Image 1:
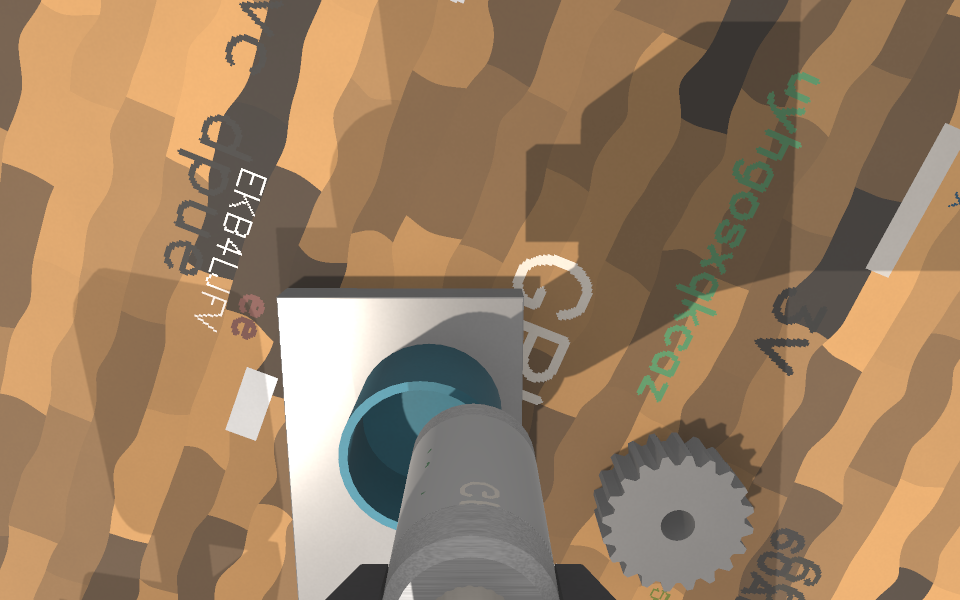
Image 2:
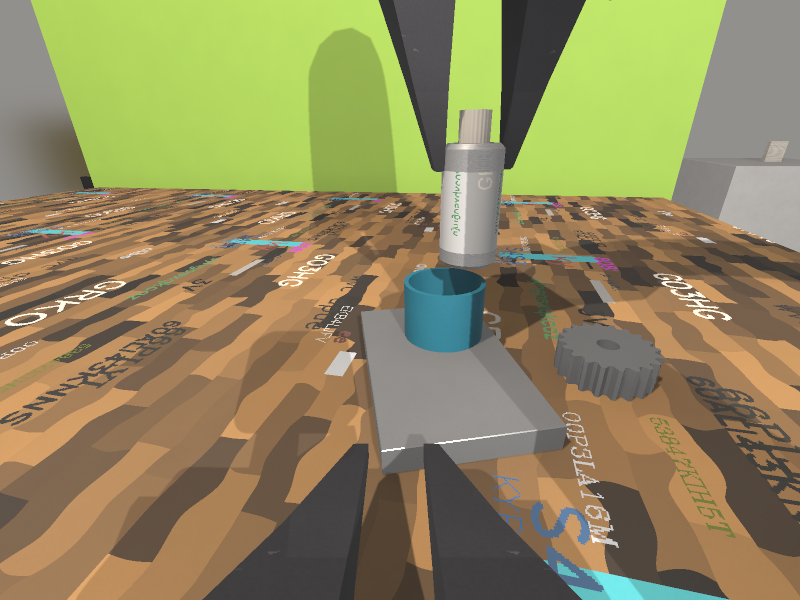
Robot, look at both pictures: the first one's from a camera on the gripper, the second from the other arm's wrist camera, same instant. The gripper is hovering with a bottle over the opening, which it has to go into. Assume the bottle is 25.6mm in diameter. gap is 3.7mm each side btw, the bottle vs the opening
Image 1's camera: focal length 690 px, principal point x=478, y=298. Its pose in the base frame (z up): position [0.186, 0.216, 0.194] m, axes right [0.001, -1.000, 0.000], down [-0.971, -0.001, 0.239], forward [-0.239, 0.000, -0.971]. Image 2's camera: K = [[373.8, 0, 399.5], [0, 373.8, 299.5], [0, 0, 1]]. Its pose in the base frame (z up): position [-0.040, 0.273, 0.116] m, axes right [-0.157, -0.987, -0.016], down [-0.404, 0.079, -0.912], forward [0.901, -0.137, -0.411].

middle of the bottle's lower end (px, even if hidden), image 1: x=473, y=456
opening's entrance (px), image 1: x=421, y=460
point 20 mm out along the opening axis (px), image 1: x=413, y=507
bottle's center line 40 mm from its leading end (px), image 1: x=471, y=575
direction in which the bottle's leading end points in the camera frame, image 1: [0.00, -0.24, 0.97]
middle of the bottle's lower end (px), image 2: x=466, y=261
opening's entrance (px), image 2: x=444, y=280
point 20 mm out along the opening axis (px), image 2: x=446, y=238
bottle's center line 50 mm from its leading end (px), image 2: x=473, y=145
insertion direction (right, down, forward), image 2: [0.02, 0.91, 0.41]
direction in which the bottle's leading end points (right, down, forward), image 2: [0.02, 0.91, 0.41]
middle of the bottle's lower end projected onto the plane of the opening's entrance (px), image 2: x=465, y=275
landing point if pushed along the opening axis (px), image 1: x=473, y=442
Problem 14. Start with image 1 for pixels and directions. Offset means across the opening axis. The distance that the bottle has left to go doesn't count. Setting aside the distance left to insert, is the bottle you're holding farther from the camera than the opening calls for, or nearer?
Nearer
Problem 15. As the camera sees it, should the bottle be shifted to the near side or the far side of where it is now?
the far side
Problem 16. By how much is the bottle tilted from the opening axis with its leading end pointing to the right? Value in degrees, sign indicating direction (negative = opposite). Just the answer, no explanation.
0
